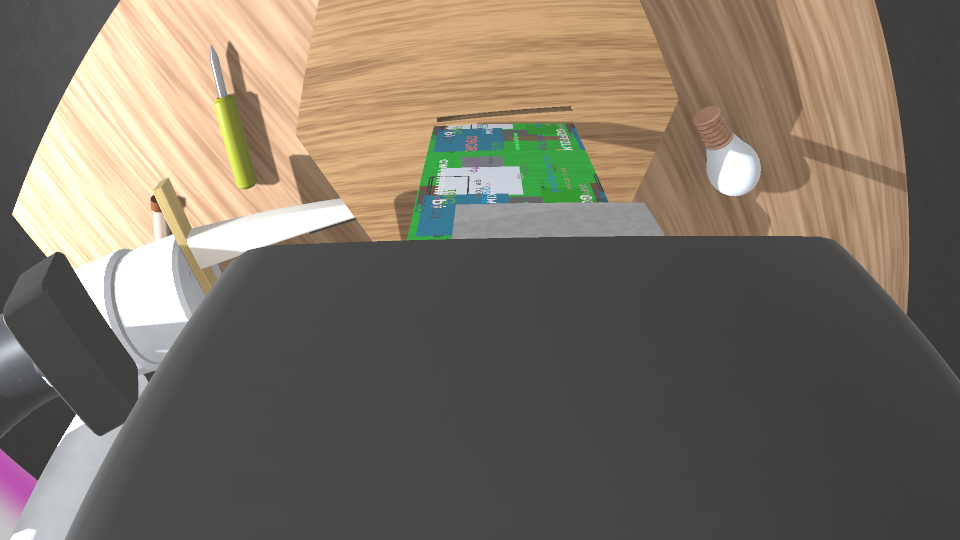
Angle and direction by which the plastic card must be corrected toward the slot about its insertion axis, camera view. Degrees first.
4° counterclockwise

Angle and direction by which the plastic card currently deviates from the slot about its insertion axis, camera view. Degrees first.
4° clockwise

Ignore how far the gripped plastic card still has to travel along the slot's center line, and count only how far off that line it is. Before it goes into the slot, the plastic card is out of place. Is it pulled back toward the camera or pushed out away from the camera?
Pushed out

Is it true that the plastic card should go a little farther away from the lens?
No

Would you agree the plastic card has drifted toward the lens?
No

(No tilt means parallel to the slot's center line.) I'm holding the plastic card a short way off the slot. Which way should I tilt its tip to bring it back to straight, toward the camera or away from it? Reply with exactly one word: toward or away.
away

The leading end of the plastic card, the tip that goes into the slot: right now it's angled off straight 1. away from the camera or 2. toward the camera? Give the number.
2

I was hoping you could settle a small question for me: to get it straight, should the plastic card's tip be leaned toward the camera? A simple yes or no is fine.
No

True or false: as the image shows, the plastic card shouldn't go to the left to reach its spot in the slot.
True
